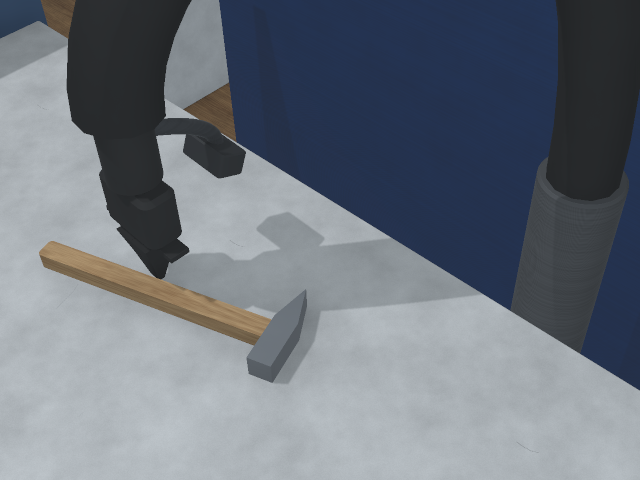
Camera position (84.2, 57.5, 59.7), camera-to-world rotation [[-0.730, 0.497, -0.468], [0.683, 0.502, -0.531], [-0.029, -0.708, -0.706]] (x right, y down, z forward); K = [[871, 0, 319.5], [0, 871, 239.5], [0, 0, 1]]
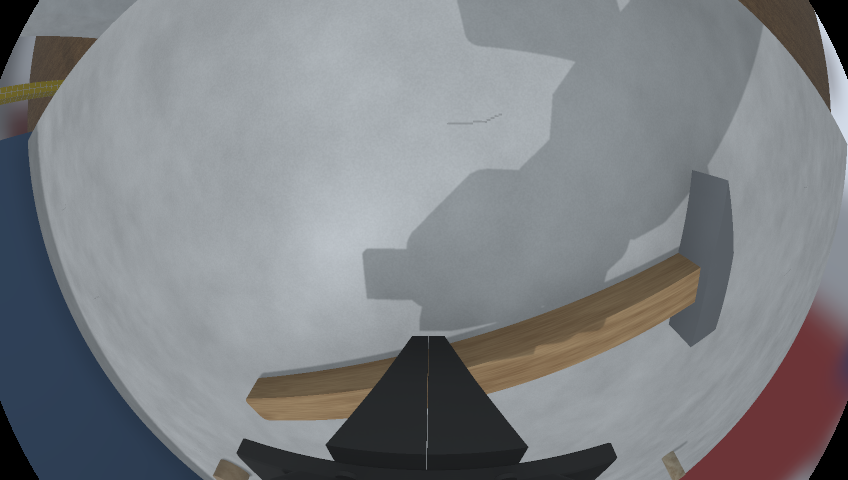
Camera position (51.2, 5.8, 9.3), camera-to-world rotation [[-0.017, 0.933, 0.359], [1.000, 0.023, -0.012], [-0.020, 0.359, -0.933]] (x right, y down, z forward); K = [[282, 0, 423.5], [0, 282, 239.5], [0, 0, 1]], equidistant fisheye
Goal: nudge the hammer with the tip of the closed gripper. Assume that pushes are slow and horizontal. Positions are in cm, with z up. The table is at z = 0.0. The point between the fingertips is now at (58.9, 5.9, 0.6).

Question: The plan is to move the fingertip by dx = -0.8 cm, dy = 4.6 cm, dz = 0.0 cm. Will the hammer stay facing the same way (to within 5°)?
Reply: Yes.

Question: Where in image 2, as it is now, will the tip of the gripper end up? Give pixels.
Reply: (540, 323)

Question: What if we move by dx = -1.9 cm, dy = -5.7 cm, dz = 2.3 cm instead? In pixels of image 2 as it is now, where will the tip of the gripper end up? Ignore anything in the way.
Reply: (259, 326)

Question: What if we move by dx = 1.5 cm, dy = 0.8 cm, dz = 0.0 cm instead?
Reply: (445, 365)

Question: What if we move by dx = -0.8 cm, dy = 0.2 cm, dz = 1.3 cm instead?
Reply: (434, 347)
